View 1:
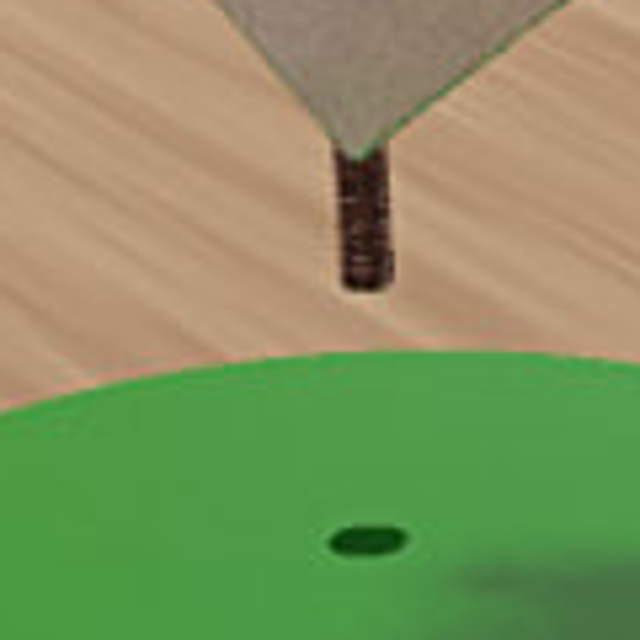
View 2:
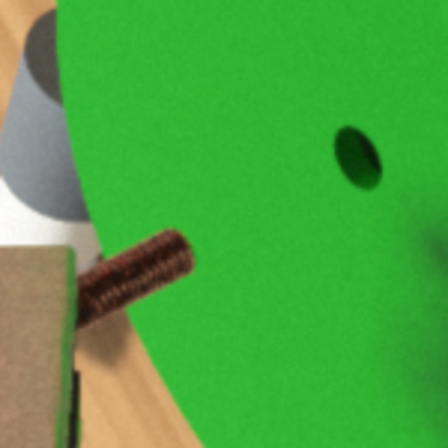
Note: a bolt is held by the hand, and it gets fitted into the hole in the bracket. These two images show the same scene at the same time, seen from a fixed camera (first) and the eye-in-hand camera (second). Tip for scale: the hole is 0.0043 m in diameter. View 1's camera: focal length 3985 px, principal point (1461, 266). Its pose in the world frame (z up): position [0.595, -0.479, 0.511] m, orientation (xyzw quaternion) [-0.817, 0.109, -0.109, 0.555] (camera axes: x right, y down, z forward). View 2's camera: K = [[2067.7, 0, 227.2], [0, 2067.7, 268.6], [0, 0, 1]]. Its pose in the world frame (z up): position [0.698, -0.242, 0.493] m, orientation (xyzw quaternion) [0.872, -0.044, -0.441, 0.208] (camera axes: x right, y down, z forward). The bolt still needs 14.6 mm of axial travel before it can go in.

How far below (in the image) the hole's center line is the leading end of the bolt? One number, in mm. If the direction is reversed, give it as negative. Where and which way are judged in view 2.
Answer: 0.0

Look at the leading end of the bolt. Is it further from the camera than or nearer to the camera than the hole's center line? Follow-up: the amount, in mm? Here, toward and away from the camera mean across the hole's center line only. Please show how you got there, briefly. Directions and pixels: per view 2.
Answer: View 2: leading end at (180, 250), hole at (357, 158)
View 1: leading end at (366, 284), hole at (368, 540)
Let g be the gap along the axis, d the offset away from view 2's camera, and s the offset downward in view 2
s ≈ 0.0 mm
In view 2 it looks 11.4 mm out along the axis: 0.81 g + 0.59 d = 11.4
In view 1 it looks 0.5 mm across the axis (right is positive): -0.92 d + 0.39 s = 0.5
Solving: g = 14.5 mm, d = -0.5 mm
Answer: 0.5 mm nearer
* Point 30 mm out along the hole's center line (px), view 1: (343, 4)
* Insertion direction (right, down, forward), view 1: [-0.06, 0.93, 0.36]
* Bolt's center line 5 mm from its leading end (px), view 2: (111, 285)
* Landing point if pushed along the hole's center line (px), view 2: (362, 155)
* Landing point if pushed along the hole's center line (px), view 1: (378, 538)

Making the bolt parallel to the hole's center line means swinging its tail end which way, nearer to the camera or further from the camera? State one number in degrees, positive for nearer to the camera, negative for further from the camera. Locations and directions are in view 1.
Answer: 0
